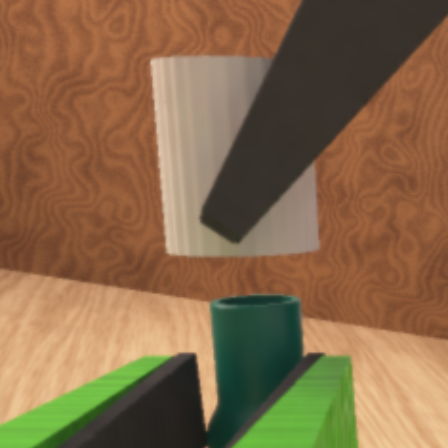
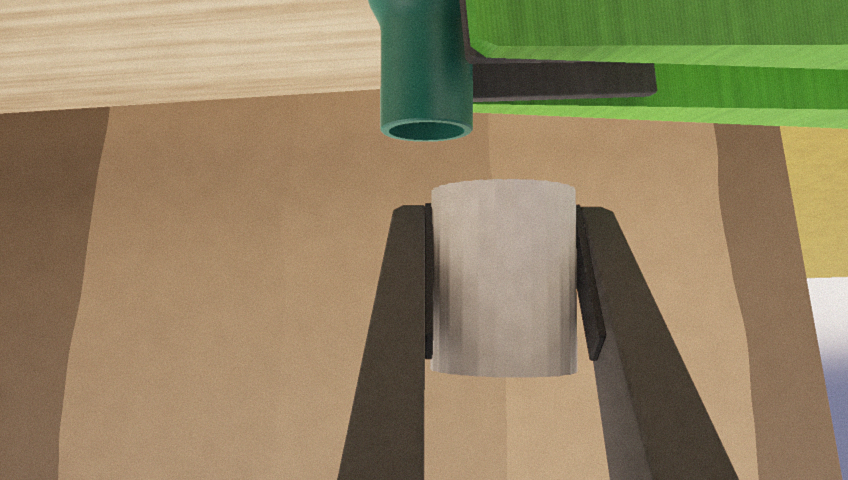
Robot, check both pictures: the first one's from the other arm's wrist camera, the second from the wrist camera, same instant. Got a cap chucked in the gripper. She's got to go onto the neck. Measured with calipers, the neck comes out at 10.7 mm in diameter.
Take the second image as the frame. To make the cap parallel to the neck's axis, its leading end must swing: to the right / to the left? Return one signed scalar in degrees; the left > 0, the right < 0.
1

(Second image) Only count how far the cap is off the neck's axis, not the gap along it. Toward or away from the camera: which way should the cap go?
Toward the camera

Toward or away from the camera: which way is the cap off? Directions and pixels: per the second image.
Away from the camera
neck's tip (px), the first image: x=255, y=300
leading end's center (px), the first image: x=244, y=250
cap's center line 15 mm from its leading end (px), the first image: x=235, y=113
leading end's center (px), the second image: x=502, y=191
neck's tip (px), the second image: x=426, y=131
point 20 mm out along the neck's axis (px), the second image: x=427, y=305
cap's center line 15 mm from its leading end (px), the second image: x=502, y=322
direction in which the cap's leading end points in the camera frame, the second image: [0.01, -1.00, 0.09]
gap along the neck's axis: 7 mm
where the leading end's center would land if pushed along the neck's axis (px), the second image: x=501, y=132
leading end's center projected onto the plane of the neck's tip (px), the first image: x=249, y=311

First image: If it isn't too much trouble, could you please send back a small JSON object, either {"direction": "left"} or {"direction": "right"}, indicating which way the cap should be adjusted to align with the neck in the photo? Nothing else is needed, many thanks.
{"direction": "right"}

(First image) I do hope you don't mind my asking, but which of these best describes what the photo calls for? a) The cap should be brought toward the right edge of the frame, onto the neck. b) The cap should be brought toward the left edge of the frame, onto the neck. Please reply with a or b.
a
